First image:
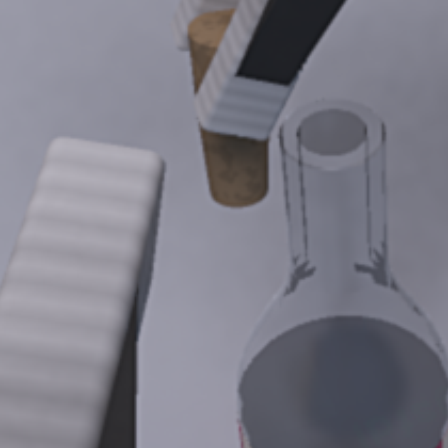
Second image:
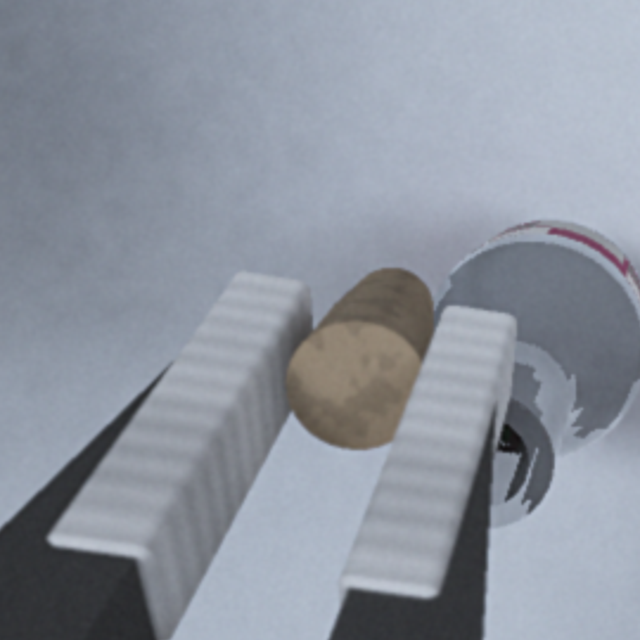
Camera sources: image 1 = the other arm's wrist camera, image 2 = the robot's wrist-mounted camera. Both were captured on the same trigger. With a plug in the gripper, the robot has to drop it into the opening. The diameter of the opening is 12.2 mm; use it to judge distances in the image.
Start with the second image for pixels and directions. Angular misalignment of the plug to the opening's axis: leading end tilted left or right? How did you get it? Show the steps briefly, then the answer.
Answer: Leading end at (392, 306)
30 mm back along its center line: (358, 384)
If it were straight, that would be at (311, 362)
The difference has a component of 44.5 px right
At about 11.18 px/mm, that's 44.5 / 11.18 = 4.0 mm
Its rear end leans asin(4.0 / 30) = 8° that way, so its leading end points left
Final answer: Left
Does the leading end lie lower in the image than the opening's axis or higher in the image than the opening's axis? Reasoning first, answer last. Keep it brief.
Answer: Leading end at (392, 306), opening at (481, 462)
Gap along the axis ≈ 3.1 mm
Pushed straight in, it lands at (398, 302)
Its miss has a component of 161.2 px up in the image
Scale that way ≈ 7.72 px/mm
Offset = 161.2 / 7.72 = 20.9 mm
Final answer: Higher
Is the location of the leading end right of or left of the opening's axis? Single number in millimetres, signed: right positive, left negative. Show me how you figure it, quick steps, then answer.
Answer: Leading end at (392, 306), opening at (481, 462)
Gap along the axis ≈ 3.1 mm
Pushed straight in, it lands at (398, 302)
Its miss has a component of 75.2 px left
Scale that way ≈ 8.01 px/mm
Offset = 75.2 / 8.01 = 9.4 mm
Final answer: -9.4
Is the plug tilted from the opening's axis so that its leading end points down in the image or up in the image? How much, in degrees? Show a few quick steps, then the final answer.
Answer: Leading end at (392, 306)
30 mm back along its center line: (358, 384)
If it were straight, that would be at (311, 362)
The difference has a component of 23.3 px down in the image
At about 10.77 px/mm, that's 23.3 / 10.77 = 2.2 mm
Its rear end leans asin(2.2 / 30) = 4° that way, so its leading end points up in the image
Final answer: 4° up
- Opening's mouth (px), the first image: (332, 132)
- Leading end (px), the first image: (239, 190)
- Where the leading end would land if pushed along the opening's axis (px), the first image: (240, 204)
